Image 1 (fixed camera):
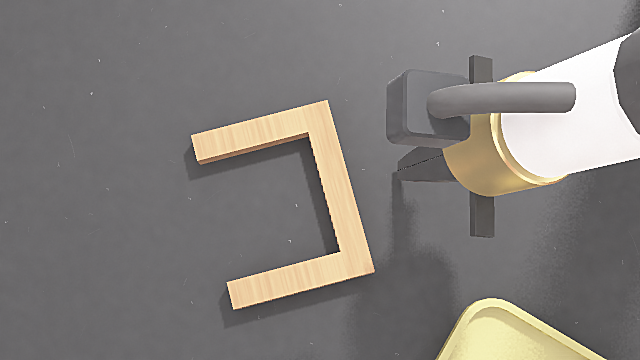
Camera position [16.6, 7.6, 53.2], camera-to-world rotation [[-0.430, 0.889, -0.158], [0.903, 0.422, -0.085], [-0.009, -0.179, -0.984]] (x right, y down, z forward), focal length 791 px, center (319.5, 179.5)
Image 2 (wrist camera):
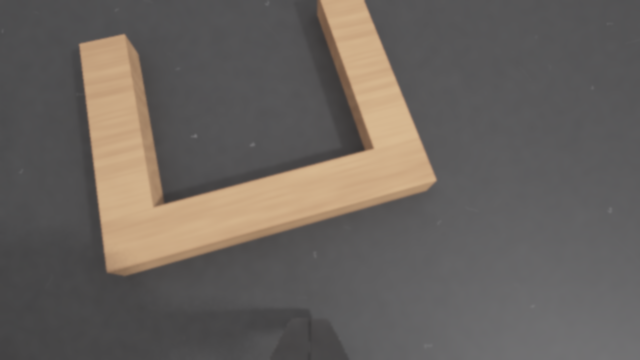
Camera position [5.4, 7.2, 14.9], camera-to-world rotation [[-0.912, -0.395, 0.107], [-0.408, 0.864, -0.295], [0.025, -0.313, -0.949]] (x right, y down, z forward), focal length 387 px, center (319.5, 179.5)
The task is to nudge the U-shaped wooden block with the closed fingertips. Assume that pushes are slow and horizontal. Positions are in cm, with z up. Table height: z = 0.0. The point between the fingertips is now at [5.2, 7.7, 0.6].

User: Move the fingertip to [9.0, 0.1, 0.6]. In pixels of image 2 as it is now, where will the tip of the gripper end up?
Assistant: [304, 105]

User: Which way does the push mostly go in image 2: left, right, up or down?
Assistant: up

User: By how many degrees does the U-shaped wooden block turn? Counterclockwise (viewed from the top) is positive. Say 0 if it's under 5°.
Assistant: 24
